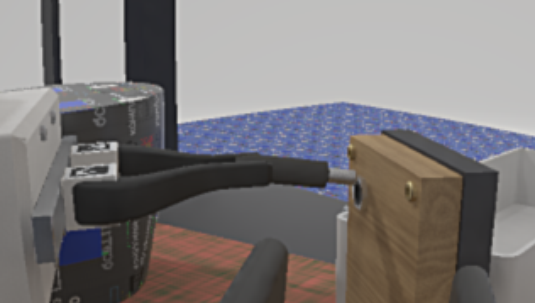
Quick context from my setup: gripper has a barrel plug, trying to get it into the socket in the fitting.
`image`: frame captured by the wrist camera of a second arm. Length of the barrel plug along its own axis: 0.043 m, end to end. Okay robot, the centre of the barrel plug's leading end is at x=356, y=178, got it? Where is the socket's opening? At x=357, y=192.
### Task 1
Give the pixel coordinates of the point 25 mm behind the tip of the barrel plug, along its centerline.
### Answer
x=286, y=171
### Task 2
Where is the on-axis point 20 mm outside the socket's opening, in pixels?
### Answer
x=303, y=196
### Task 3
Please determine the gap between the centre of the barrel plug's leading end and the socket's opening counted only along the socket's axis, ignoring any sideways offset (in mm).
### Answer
1.8 mm
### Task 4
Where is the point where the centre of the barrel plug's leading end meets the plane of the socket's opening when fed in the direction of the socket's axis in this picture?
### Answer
x=360, y=178
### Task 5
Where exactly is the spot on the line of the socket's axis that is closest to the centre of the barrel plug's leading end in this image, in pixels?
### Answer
x=352, y=193
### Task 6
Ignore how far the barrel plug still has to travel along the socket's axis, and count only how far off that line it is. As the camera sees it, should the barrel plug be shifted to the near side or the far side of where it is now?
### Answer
the far side
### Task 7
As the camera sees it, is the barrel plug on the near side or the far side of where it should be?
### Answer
the near side
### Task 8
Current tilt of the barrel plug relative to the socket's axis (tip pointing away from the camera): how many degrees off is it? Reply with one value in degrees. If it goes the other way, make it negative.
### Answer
-4.3
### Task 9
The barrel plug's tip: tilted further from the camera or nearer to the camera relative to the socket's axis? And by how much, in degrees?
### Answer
Nearer, 4.3 deg
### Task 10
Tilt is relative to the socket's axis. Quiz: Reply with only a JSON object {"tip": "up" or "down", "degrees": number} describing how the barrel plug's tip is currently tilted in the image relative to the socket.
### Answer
{"tip": "down", "degrees": 9.1}
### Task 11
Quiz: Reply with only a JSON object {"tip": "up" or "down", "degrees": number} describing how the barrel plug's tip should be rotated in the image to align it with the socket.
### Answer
{"tip": "up", "degrees": 9.1}
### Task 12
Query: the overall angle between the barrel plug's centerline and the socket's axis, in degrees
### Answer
10.0 deg
